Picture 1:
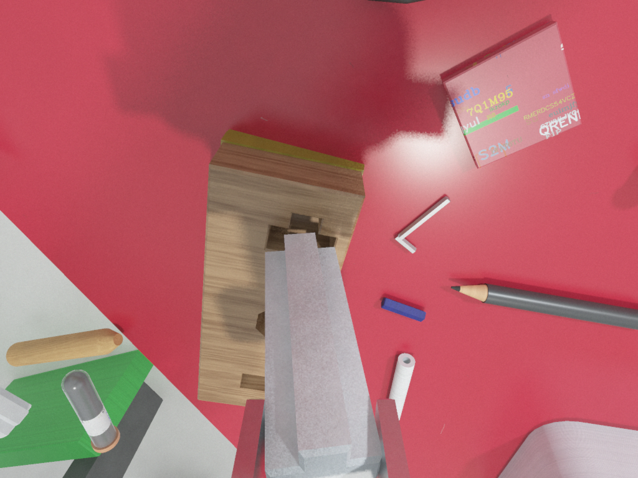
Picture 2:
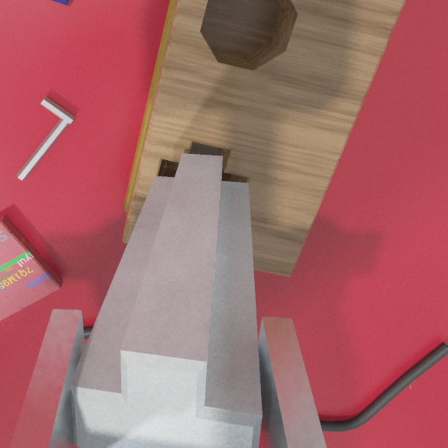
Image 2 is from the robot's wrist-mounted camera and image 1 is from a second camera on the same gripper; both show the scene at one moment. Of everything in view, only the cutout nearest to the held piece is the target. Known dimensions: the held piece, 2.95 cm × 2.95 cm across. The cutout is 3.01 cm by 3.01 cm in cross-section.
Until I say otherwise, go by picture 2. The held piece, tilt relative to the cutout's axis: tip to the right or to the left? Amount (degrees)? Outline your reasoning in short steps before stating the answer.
Tip at [200, 195]
50 mm back along its center line: [184, 292]
If it were straight, that would be at [215, 303]
The difference has a component of 28.8 px to the left
At about 4.46 px/mm, that's 28.8 / 4.46 = 6.5 mm
Its back end leans asin(6.5 / 50) = 7° that way, so its tip points to the right
Answer: 7° right
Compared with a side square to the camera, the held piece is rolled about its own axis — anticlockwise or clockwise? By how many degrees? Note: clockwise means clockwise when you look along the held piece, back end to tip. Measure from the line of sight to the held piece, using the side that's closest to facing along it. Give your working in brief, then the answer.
Across its tip, its midline runs from [159, 192] to [243, 199]
Square to the camera, that would run from [159, 188] to [242, 203]
So it's rolled about 6° anticlockwise
Answer: 6° anticlockwise
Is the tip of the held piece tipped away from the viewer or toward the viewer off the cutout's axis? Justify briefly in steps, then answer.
If it were straight, the held piece would be seen about 29° from end-on
It's seen about 26° from end-on
Its back end leans 29 - 26 = 3° toward the viewer, so its tip points away from the viewer
Answer: Away
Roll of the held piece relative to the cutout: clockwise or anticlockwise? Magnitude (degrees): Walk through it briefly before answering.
Across its tip, its midline runs from [159, 192] to [243, 199]
Matched to the cutout, that would run from [160, 184] to [241, 207]
So it's rolled about 12° anticlockwise
Answer: 12° anticlockwise
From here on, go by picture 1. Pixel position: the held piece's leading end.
[300, 258]
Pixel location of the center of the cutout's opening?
[300, 244]
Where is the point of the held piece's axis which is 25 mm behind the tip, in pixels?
[305, 301]
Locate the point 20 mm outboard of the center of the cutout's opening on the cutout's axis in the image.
[297, 273]
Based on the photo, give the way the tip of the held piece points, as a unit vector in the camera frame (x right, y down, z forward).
[-0.12, -0.61, 0.79]
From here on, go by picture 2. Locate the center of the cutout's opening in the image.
[200, 186]
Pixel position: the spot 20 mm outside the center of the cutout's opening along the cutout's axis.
[204, 216]
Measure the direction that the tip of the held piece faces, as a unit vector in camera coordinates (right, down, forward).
[0.17, -0.33, 0.93]
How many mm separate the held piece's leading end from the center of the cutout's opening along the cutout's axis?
9.1 mm
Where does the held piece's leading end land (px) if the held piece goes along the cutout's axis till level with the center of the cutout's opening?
[199, 183]
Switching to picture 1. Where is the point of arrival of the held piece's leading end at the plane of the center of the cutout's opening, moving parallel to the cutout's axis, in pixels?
[301, 246]
